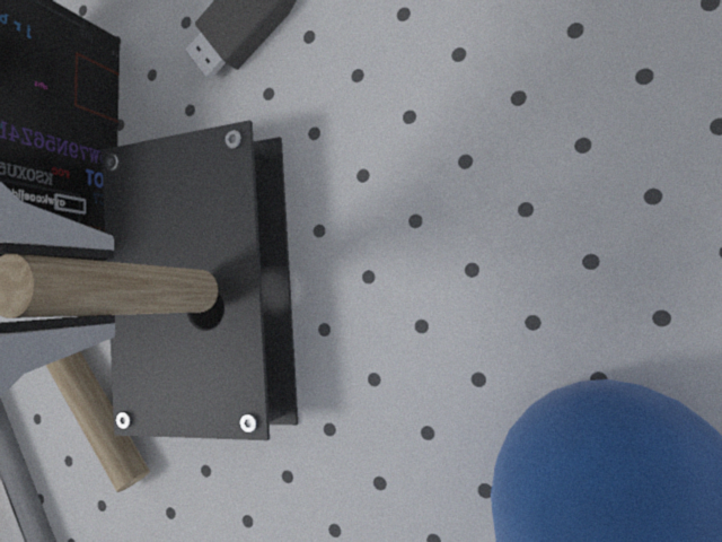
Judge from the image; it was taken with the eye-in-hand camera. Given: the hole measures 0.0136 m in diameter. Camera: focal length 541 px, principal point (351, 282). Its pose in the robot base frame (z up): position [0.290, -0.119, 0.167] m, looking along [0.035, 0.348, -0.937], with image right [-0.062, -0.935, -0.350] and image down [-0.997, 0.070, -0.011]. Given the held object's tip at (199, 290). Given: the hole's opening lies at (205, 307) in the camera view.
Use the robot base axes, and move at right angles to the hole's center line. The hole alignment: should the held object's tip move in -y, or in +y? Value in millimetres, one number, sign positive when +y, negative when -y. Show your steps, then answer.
Move down in the image ≈ 5.4 mm, along [-1.00, 0.03, 0.00]
Move away from the camera ≈ 2.9 mm, along [0.03, 1.00, 0.00]
y: 5.4 × 0.03 + 2.9 × 1.0 = 3.1 mm
Answer: 3.1

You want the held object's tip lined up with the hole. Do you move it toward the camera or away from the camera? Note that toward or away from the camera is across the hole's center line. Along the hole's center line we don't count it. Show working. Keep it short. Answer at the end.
Tip at (199, 290), hole at (205, 307)
Gap along the axis ≈ 6.6 mm
Pushed straight in, it lands at (212, 290)
Its miss has a component of 7.7 px toward the camera
Scale that way ≈ 2.65 px/mm
Offset = 7.7 / 2.65 = 2.9 mm
Answer: Away

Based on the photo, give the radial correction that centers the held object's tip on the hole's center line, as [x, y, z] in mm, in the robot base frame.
[-5.3, 3.1, 0.0]

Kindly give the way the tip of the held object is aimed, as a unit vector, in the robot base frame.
[-0.02, 0.00, -1.00]

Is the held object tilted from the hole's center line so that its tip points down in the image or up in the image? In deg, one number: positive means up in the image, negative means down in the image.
-1

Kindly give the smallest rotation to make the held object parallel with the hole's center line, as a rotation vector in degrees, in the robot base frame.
[0, -1, 0]

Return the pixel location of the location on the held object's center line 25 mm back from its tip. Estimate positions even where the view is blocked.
(141, 289)

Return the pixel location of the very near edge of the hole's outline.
(223, 307)

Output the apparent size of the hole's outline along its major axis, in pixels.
42 px

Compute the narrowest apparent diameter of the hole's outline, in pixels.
36 px

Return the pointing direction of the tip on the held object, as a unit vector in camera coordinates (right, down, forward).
[0.35, 0.03, 0.94]

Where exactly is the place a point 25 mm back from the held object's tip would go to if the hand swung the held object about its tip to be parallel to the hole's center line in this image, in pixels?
(141, 291)

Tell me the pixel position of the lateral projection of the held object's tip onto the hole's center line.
(192, 308)
